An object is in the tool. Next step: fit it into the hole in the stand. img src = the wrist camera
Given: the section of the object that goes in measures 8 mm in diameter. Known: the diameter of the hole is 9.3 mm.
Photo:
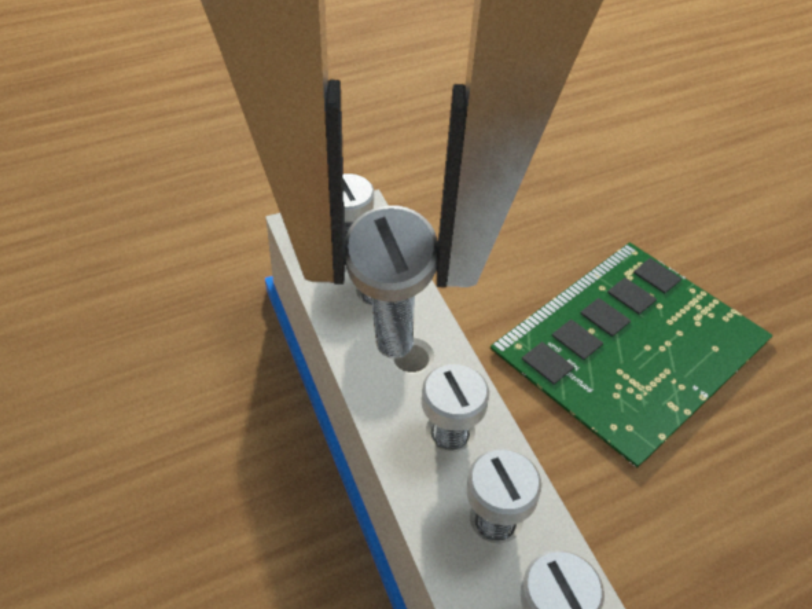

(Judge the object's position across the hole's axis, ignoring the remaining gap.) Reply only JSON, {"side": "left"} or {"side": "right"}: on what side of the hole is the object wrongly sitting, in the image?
{"side": "left"}
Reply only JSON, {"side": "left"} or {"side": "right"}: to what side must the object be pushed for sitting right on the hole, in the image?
{"side": "right"}
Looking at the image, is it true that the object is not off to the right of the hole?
Yes
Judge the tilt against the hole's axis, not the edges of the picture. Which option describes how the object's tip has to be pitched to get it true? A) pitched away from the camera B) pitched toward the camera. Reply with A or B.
B
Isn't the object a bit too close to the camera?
Yes
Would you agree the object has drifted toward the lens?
Yes
